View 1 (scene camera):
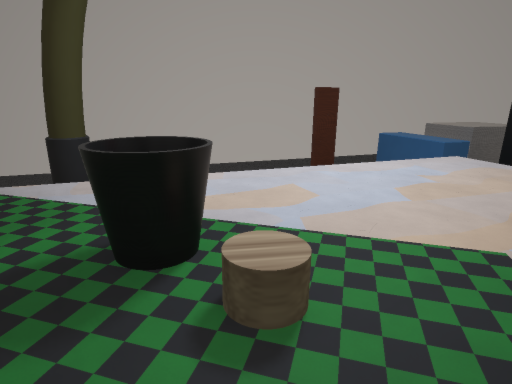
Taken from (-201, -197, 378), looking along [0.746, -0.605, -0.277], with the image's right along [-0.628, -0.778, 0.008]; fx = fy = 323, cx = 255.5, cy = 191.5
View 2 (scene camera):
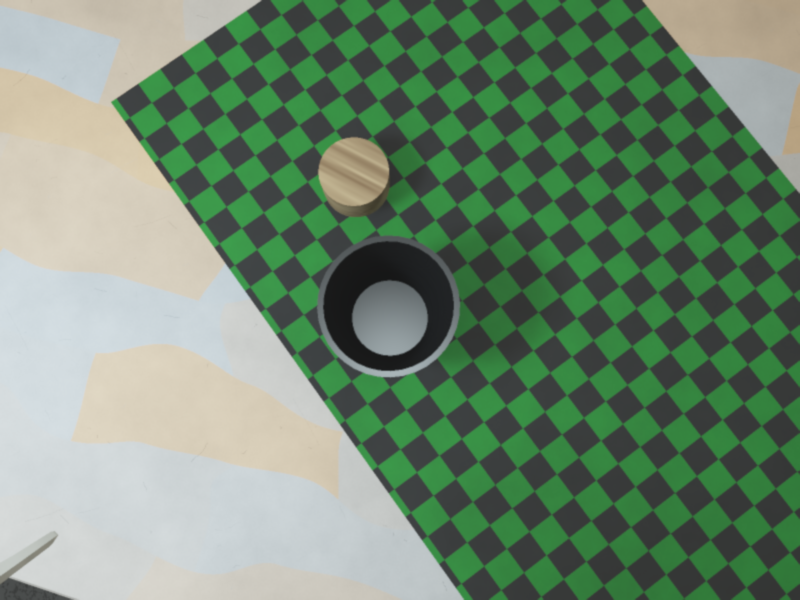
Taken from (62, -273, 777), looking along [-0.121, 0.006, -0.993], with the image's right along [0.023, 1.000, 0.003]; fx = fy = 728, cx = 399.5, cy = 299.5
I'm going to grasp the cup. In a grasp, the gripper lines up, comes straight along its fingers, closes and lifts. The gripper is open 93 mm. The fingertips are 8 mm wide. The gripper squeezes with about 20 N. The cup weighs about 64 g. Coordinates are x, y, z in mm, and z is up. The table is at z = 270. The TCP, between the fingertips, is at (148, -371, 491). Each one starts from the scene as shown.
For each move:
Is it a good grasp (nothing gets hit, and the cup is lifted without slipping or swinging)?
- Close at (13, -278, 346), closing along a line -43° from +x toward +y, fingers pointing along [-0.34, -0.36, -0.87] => Yes
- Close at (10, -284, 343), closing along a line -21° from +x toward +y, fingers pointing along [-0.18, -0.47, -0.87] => Yes
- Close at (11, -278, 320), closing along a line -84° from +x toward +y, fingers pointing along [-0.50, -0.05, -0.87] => Yes
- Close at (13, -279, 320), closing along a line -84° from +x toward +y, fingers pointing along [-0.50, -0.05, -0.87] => Yes
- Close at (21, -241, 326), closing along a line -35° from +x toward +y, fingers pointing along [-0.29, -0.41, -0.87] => No
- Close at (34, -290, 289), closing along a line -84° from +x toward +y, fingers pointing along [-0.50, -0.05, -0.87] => No
